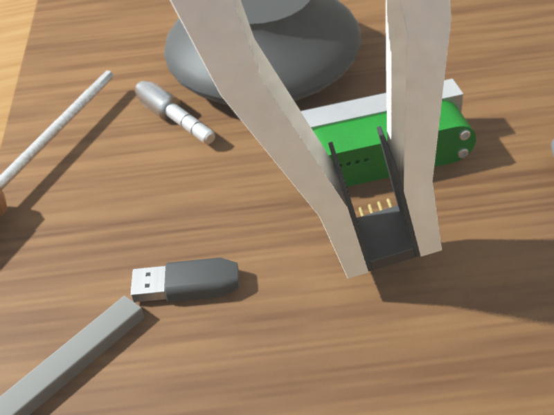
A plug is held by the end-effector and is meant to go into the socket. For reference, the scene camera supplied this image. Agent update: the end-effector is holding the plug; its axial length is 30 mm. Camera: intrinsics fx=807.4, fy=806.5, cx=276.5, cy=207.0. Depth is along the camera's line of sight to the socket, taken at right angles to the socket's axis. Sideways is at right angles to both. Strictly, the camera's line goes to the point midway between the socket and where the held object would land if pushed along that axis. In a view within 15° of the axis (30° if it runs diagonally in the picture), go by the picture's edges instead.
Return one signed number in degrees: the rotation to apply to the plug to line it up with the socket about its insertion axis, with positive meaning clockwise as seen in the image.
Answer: 11
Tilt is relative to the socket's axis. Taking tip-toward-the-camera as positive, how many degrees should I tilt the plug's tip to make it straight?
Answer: 7 degrees
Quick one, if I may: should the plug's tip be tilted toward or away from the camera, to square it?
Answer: Toward
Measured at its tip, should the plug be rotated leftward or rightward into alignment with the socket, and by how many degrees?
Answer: Leftward, 5°
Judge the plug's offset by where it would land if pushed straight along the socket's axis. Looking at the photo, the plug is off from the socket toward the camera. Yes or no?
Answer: Yes
